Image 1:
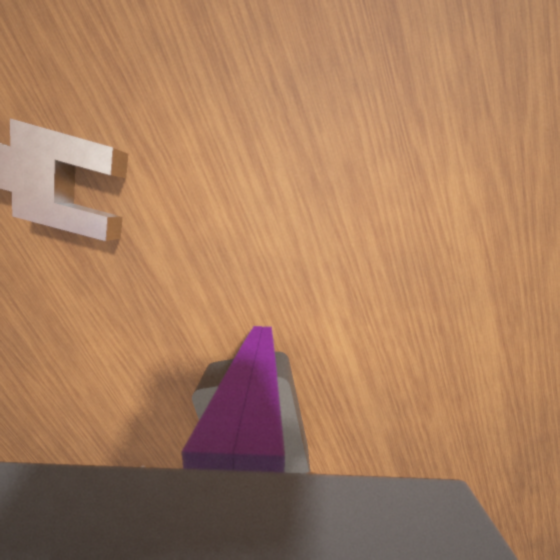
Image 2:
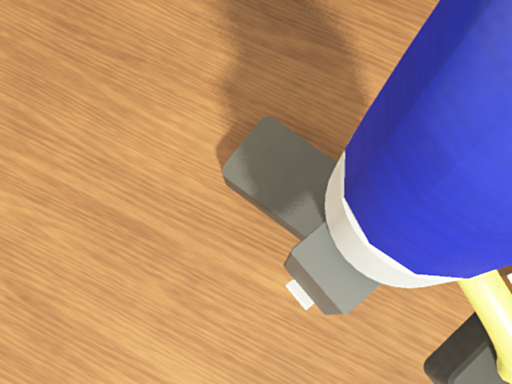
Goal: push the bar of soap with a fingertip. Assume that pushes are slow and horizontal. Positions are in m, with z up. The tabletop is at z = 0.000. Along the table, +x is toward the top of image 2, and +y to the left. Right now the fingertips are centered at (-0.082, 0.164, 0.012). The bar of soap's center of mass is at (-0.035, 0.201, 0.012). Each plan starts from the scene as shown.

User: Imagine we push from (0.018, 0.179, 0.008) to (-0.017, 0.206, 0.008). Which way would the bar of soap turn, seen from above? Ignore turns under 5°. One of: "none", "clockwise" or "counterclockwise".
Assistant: counterclockwise

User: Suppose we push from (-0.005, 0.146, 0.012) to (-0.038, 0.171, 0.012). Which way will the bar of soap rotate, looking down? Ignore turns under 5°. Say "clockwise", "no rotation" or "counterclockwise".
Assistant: clockwise

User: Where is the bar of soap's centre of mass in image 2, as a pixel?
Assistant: (290, 181)

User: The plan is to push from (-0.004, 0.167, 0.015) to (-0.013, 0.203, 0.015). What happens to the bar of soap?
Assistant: It slides, and turns counterclockwise by about 20° (seen from above).

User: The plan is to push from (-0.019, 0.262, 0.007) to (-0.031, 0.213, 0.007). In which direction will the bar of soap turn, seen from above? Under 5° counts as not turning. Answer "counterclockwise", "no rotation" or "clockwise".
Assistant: no rotation

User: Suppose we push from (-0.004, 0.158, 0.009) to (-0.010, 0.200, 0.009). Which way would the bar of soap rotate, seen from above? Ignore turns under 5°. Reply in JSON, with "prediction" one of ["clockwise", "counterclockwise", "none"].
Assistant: {"prediction": "counterclockwise"}

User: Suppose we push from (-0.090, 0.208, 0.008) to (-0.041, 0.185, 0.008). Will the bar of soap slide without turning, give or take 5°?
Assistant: No

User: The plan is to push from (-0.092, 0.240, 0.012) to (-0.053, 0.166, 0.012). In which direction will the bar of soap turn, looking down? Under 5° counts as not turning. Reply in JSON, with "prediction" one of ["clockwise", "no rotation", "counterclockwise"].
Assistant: {"prediction": "counterclockwise"}

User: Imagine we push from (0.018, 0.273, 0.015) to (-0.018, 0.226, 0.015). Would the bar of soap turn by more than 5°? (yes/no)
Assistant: no

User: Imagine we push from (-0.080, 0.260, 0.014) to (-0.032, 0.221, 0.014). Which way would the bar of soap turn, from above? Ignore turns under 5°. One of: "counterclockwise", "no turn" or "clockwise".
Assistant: clockwise

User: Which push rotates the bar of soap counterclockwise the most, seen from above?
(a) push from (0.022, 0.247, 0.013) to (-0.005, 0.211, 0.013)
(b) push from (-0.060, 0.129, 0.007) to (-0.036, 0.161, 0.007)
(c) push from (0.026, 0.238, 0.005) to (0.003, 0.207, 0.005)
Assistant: (b)
